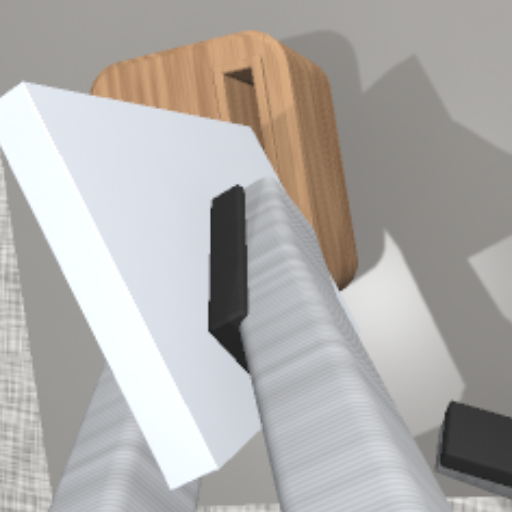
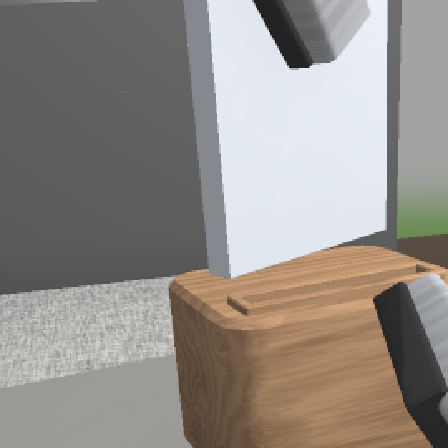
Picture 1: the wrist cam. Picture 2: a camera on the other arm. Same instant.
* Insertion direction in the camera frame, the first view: [0.34, -0.03, 0.94]
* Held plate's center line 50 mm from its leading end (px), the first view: (208, 254)
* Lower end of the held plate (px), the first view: (292, 234)

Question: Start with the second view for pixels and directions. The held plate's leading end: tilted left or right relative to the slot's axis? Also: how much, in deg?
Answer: Right, 0.7°
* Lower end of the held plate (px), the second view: (304, 250)
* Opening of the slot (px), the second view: (339, 282)
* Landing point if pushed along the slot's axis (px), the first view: (306, 232)

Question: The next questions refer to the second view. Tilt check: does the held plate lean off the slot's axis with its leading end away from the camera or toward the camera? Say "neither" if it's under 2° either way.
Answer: neither

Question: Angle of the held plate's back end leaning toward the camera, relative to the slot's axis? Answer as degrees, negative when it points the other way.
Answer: 0.6
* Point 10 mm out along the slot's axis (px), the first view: (238, 176)

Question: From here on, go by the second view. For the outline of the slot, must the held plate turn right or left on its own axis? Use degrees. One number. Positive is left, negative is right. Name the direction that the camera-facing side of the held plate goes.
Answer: 19.7

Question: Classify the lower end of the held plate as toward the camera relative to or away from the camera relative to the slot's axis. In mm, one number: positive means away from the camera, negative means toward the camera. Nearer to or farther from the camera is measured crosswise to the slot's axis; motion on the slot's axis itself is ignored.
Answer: -16

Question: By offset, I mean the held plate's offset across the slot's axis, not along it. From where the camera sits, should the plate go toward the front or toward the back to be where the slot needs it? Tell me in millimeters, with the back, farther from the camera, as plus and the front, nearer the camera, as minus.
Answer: +16 mm
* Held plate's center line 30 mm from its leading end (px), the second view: (298, 105)
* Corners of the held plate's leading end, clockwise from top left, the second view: (209, 274), (364, 227), (386, 230), (230, 279)

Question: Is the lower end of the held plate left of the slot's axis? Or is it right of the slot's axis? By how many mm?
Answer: Left, 8 mm

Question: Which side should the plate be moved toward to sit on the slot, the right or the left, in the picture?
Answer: right
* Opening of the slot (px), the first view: (252, 177)
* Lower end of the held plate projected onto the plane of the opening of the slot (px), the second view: (305, 303)
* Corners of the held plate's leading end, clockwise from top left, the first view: (226, 142), (250, 126), (361, 332), (334, 345)
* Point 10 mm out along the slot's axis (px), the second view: (338, 241)
